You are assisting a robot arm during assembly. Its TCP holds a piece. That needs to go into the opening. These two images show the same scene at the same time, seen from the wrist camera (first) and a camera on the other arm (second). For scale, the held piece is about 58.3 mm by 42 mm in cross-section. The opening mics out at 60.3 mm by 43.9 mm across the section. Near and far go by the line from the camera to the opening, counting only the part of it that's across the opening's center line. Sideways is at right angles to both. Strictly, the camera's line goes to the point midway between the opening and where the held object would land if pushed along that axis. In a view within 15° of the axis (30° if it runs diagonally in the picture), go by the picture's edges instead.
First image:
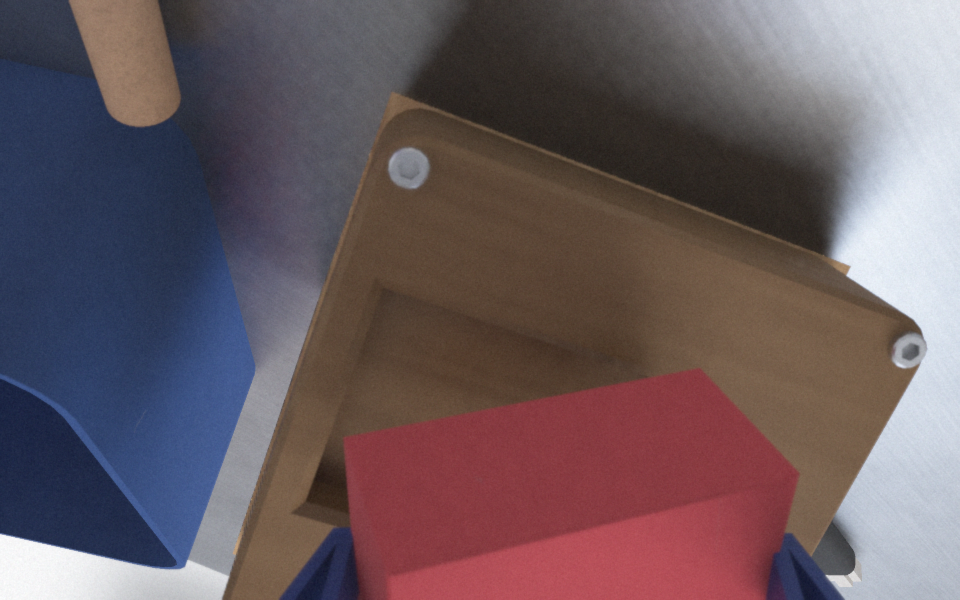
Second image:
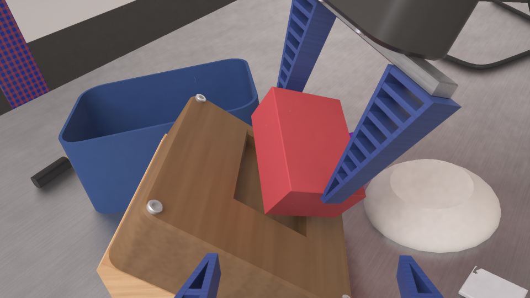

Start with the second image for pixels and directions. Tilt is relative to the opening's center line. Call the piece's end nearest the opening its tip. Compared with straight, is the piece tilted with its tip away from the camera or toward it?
It's tilted with its tip away from the camera.
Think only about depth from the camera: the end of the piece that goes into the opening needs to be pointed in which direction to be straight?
Toward the camera
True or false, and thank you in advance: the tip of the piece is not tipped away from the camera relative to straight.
False
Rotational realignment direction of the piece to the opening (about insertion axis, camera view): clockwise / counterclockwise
clockwise
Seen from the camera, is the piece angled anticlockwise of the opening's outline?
Yes
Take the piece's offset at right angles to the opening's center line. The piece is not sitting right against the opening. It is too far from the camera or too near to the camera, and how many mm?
Too near to the camera, by 2.6 mm.
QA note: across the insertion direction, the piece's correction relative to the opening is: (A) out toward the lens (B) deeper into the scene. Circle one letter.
B
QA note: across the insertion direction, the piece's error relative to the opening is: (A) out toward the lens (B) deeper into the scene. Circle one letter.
A
